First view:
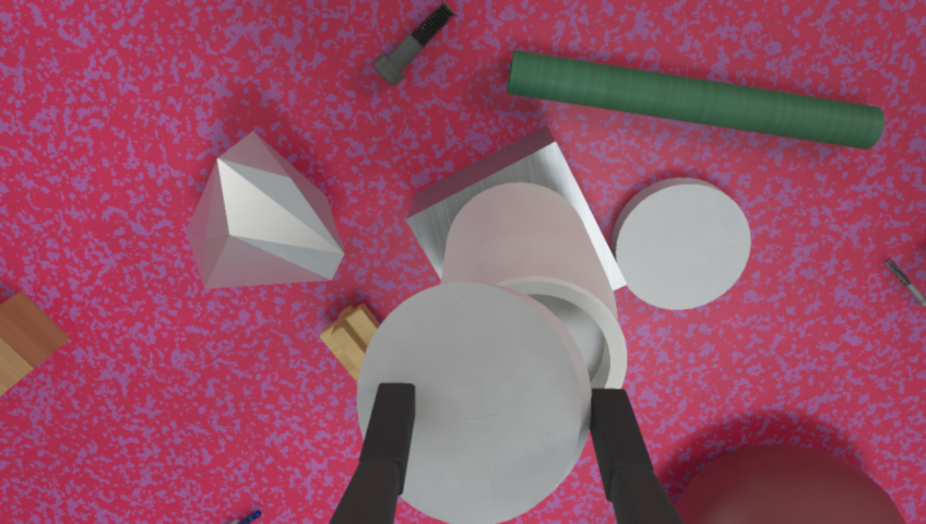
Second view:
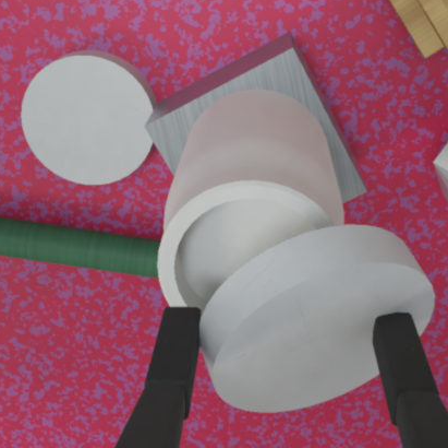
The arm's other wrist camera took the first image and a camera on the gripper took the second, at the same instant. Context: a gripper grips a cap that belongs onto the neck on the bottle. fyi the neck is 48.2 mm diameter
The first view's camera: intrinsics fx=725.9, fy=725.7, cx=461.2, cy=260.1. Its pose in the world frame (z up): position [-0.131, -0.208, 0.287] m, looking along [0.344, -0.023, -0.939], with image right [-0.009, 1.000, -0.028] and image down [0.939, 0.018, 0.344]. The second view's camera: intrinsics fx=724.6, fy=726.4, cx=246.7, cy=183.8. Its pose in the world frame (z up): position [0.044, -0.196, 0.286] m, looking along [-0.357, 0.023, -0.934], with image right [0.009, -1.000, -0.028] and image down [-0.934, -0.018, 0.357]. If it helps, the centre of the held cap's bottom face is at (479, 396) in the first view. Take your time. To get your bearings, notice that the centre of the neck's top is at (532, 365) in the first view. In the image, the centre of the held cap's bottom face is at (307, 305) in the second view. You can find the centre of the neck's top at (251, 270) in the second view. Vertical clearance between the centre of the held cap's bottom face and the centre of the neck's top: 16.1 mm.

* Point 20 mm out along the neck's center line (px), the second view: (249, 312)
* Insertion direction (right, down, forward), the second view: [0.03, -0.36, 0.93]
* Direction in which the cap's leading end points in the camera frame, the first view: [0.37, 0.07, 0.93]
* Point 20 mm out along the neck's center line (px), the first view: (538, 407)
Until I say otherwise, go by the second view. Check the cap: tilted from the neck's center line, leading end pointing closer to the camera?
Yes
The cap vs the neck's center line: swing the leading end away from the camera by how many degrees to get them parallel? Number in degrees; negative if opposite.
+24.8
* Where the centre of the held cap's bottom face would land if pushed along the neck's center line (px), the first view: (480, 363)
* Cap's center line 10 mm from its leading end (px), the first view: (464, 401)
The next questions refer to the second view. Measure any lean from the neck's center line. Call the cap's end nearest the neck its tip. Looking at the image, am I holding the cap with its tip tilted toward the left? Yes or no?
Yes
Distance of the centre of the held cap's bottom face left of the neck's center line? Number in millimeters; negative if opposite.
-13
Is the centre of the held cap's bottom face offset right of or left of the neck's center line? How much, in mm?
Right, 13 mm
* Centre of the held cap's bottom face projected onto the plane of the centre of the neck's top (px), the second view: (304, 272)
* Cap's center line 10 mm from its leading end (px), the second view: (324, 340)
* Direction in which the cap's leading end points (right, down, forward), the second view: [-0.32, -0.67, 0.67]
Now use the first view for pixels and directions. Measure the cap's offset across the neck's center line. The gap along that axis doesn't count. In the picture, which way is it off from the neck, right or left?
left
